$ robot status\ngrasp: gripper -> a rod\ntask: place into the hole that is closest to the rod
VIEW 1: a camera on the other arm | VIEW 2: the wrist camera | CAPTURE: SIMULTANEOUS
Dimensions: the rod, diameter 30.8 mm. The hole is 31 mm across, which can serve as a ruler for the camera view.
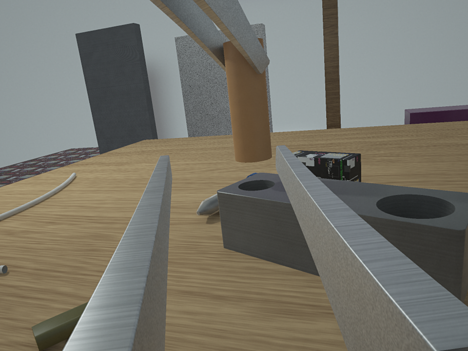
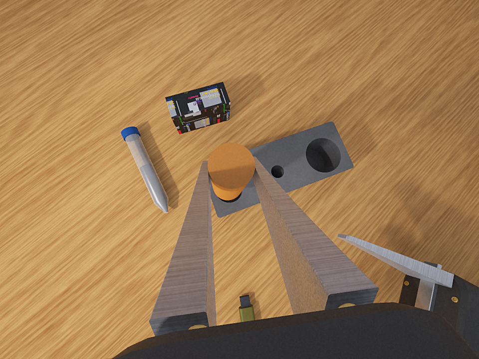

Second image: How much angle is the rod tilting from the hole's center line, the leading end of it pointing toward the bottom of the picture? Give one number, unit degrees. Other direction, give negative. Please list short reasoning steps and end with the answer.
Leading end at x=227, y=185
50 mm back along its center line: x=229, y=176
If it were straight, that would be at x=229, y=176
The difference has a component of 0.0 px toward the top of the picture
At about 1.19 px/mm, that's 0.0 / 1.19 = 0.0 mm
Its top leans asin(0.0 / 50) = 0° that way
Answer: 0

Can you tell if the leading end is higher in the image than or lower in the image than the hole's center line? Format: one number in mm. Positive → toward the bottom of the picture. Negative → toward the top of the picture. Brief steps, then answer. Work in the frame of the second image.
Leading end at x=227, y=185, hole at x=229, y=189
Gap along the axis ≈ 22.7 mm
Pushed straight in, it lands at x=227, y=188
Its miss has a component of 0.8 px toward the top of the picture
Scale that way ≈ 0.87 px/mm
Offset = 0.8 / 0.87 = 0.9 mm
Answer: -0.9

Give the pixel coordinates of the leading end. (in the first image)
x=253, y=158

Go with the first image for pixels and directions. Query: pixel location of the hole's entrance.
x=256, y=185

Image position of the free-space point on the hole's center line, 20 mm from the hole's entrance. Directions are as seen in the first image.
x=254, y=162

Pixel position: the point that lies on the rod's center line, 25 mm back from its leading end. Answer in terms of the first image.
x=250, y=128

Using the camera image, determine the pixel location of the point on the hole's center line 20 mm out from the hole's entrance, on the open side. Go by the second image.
x=229, y=186

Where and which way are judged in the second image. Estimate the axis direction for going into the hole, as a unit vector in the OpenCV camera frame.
[-0.06, 0.18, 0.98]

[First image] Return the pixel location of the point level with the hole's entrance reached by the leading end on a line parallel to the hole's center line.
x=255, y=184

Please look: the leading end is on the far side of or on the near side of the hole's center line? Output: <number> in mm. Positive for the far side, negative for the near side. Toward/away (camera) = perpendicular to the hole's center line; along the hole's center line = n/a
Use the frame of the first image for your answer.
2.4

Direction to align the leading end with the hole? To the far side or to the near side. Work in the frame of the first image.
near side
